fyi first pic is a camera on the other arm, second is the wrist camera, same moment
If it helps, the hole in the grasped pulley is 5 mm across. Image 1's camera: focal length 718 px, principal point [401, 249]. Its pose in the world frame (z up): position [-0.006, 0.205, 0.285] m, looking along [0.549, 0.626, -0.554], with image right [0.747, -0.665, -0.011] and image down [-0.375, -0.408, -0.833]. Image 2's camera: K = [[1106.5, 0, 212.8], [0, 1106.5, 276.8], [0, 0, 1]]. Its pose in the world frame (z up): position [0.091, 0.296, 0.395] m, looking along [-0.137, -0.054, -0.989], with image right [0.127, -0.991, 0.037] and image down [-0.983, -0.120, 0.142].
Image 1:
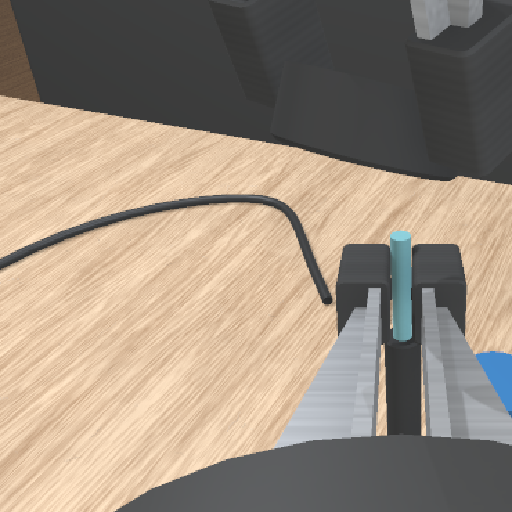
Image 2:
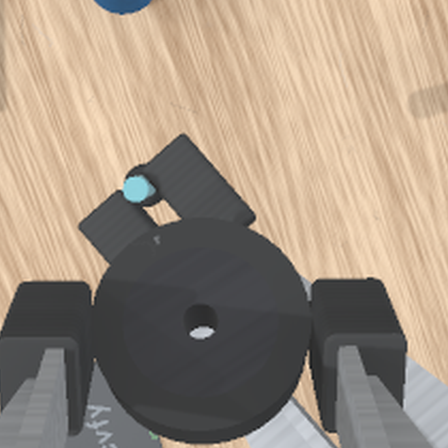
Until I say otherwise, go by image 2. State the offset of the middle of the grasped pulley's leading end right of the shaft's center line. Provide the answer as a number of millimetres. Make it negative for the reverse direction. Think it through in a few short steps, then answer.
Leading end at [203, 343], shaft at [135, 189]
Gap along the axis ≈ 28.4 mm
Pushed straight on, it lands at [205, 316]
Its miss has a component of 69.4 px right
Scale that way ≈ 5.75 px/mm
Offset = 69.4 / 5.75 = 12.1 mm
Final answer: 12.1
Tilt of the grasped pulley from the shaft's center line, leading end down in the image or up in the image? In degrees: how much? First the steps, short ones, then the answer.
Leading end at [203, 343]
10 mm back along its center line: [200, 324]
If it were straight, that would be at [202, 354]
The difference has a component of 29.1 px up in the image
At about 7.03 px/mm, that's 29.1 / 7.03 = 4.1 mm
Its back end leans asin(4.1 / 10) = 24° that way, so its leading end points down in the image
Final answer: down, 24°
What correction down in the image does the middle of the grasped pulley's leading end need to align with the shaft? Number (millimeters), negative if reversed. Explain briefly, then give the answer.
Leading end at [203, 343], shaft at [135, 189]
Gap along the axis ≈ 28.4 mm
Pushed straight on, it lands at [205, 316]
Its miss has a component of 126.8 px down in the image
Scale that way ≈ 5.73 px/mm
Offset = 126.8 / 5.73 = 22.1 mm
Final answer: -22.1
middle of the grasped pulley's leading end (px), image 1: [363, 158]
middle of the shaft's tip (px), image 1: [400, 235]
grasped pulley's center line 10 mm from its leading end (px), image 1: [377, 97]
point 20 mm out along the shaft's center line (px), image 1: [398, 147]
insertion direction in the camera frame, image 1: [0.02, 0.86, 0.51]
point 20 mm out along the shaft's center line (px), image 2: [126, 192]
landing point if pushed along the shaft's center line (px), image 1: [370, 302]
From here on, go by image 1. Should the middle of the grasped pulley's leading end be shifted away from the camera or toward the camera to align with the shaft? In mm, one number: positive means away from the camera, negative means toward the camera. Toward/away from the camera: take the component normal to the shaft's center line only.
24.4
